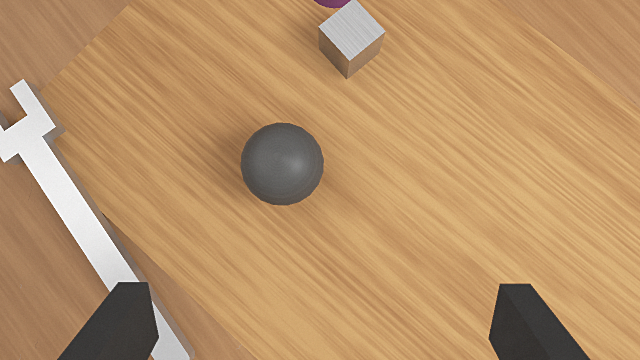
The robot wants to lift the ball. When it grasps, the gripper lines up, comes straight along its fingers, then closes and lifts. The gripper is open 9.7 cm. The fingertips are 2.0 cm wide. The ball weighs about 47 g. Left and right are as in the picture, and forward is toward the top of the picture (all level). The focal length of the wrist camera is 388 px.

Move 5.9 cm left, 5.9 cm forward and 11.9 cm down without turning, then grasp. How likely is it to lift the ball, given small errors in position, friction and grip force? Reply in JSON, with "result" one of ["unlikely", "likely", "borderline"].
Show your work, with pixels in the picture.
Open fingertips: [149, 171] and [306, 171]
Their height above the table: 3.6 cm
Way in: a finger hits the ball at [309, 176].
Answer: {"result": "unlikely"}
